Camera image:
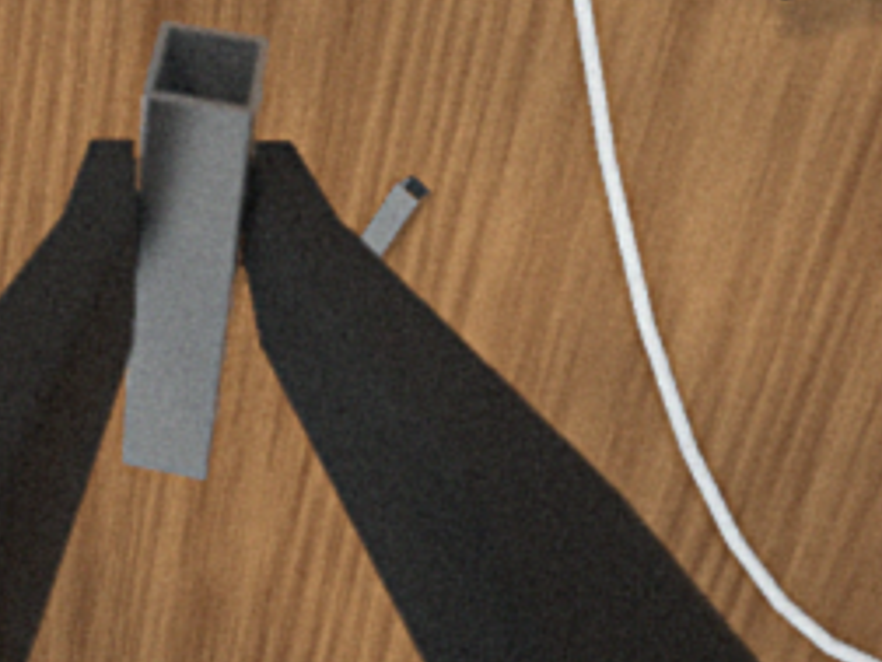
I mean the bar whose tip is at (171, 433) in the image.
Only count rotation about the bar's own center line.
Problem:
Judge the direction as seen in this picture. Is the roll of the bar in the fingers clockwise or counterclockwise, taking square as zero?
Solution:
Clockwise
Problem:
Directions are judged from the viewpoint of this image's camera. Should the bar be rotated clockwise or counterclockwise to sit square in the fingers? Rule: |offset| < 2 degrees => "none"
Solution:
Counterclockwise
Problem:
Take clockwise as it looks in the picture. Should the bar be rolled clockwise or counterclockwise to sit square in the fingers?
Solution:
Counterclockwise
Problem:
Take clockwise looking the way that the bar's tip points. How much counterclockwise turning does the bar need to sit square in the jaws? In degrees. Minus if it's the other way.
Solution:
11.1
